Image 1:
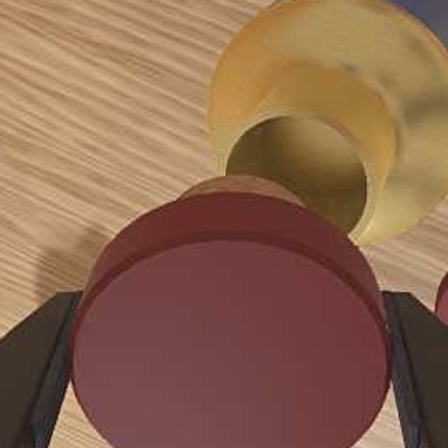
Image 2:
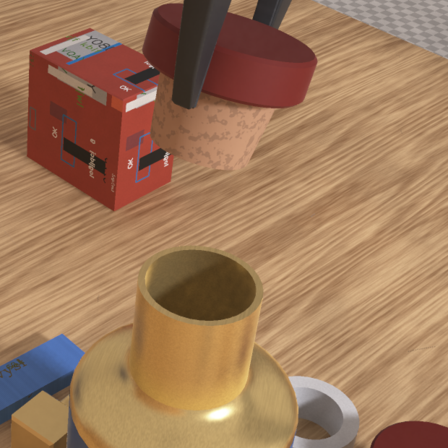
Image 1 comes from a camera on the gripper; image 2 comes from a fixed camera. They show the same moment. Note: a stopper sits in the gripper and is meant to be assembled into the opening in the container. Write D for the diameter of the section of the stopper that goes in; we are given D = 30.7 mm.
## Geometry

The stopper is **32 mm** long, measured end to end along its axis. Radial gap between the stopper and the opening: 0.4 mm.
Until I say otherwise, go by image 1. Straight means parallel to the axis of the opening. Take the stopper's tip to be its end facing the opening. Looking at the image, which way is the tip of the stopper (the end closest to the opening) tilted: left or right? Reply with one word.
left
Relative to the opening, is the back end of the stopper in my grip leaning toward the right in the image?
Yes
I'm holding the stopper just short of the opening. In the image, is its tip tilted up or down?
Up
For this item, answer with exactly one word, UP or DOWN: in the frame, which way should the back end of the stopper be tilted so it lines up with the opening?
UP
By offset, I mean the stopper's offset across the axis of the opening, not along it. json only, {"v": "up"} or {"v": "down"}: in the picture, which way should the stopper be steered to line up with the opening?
{"v": "down"}
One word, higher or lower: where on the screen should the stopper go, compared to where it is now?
lower
